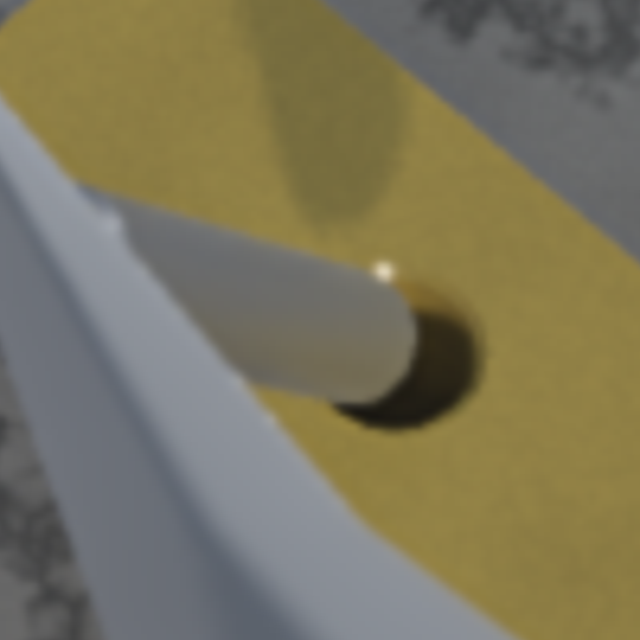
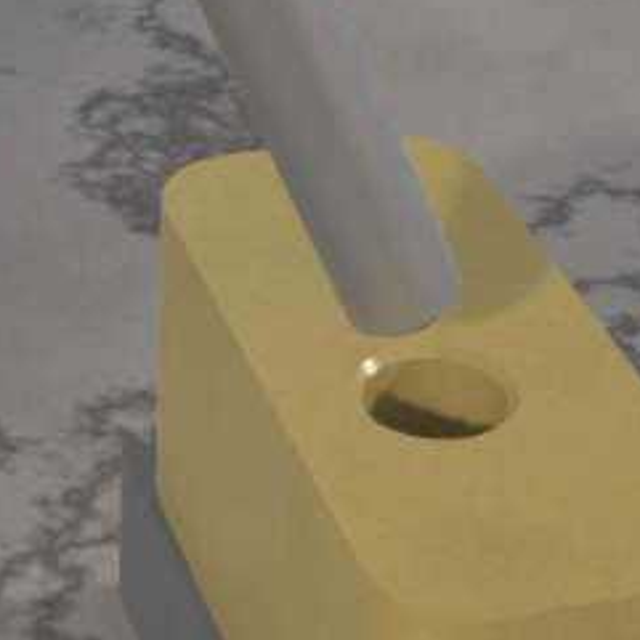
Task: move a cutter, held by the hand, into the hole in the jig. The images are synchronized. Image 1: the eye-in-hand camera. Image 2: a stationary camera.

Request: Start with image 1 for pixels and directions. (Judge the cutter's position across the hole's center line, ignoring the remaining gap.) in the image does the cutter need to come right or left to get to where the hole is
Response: right

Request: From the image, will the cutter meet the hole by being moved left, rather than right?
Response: No

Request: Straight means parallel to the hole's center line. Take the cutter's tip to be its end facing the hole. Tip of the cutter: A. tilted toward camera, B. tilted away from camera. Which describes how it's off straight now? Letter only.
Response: B

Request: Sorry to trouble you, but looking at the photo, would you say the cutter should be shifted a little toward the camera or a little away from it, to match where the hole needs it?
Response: away

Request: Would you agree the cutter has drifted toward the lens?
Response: Yes

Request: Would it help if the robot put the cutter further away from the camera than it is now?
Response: Yes

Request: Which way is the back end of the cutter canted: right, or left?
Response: It's canted left.
